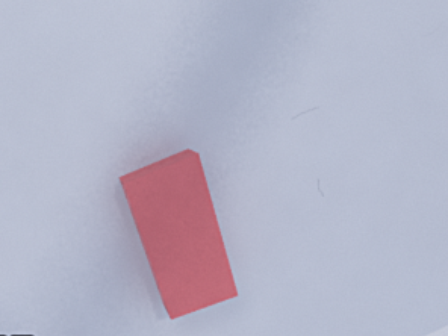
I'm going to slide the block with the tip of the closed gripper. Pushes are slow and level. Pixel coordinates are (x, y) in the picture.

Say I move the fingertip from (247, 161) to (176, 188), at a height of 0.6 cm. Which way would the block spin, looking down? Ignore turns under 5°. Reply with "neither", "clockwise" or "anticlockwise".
anticlockwise
